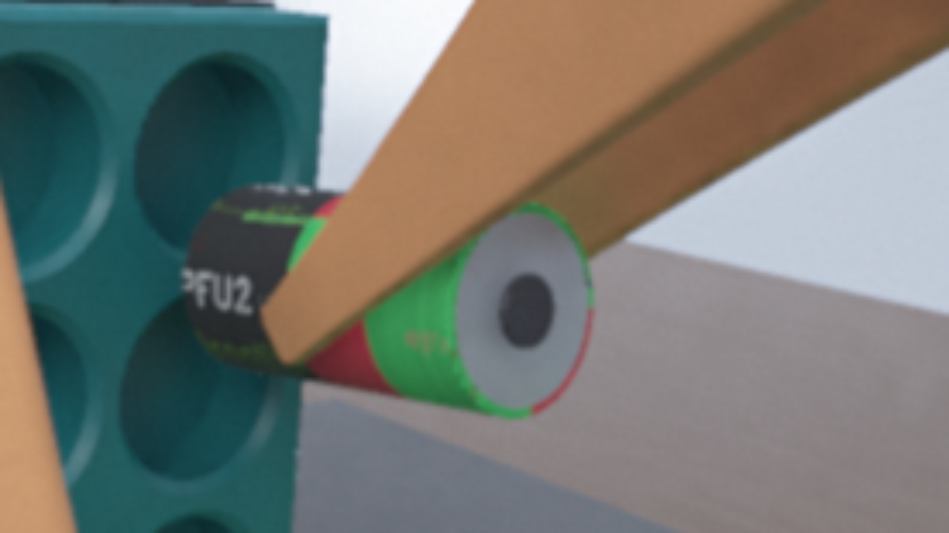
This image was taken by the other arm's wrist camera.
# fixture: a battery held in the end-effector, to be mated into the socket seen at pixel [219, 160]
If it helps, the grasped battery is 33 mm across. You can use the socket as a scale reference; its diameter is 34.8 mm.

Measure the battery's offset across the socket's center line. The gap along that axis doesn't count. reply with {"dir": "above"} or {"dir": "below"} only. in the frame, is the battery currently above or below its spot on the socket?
{"dir": "below"}
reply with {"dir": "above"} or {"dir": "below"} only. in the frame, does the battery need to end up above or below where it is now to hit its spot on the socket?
{"dir": "above"}
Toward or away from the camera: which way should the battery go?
Toward the camera
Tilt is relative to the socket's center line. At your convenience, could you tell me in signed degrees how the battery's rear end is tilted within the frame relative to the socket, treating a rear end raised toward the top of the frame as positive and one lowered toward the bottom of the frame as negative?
+6°
